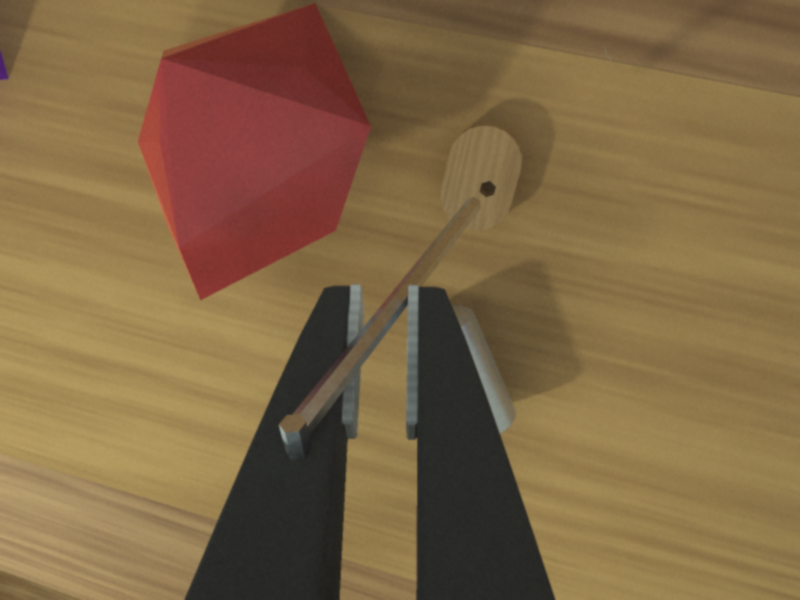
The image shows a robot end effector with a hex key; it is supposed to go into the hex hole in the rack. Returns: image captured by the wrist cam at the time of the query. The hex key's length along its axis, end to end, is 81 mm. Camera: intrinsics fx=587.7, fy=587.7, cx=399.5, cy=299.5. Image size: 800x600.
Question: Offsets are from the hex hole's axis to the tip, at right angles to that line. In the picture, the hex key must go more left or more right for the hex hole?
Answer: More right

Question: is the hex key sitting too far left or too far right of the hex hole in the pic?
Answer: too far left

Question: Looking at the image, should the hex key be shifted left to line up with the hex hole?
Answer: No

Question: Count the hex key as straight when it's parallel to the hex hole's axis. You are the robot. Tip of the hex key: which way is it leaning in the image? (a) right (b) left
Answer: a

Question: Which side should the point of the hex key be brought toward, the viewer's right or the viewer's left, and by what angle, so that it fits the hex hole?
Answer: The viewer's left, 13°

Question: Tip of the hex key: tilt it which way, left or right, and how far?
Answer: 13° to the left

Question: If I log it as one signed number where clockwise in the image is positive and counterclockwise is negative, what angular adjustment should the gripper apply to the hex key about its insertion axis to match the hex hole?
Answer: 11°

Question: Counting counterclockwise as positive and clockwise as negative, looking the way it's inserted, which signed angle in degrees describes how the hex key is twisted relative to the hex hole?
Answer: 11°

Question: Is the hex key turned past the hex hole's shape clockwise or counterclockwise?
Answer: counterclockwise

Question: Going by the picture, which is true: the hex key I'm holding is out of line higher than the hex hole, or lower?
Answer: higher

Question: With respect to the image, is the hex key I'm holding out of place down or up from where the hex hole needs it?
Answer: up

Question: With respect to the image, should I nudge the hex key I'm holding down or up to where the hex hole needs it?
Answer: down

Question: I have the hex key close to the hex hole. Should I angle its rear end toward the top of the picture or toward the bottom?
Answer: Top

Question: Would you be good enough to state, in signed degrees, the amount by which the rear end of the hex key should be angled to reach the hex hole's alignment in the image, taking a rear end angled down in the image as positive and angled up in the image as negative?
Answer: -11°

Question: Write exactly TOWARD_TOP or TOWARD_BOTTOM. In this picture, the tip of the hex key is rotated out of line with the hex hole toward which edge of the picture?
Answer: TOWARD_TOP
